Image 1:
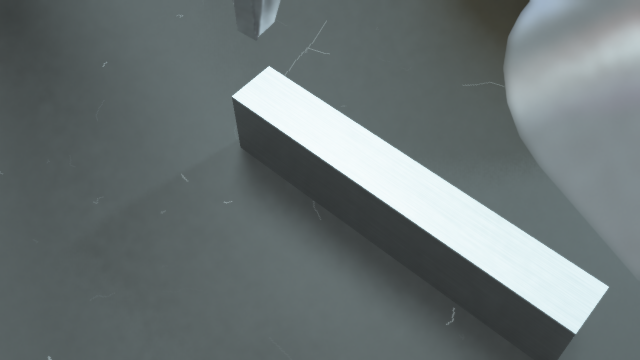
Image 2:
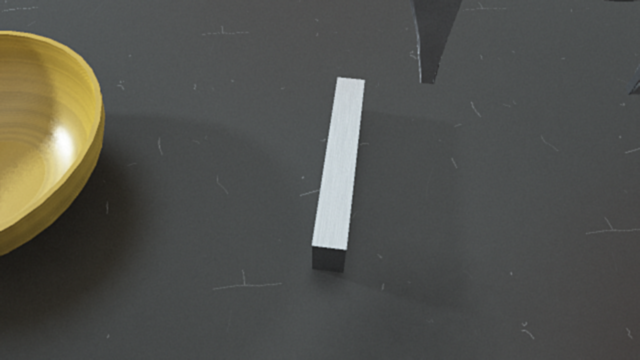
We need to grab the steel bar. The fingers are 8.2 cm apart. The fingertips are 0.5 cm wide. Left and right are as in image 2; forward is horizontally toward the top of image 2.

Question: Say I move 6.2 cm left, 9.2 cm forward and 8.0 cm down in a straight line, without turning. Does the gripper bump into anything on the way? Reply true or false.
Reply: false
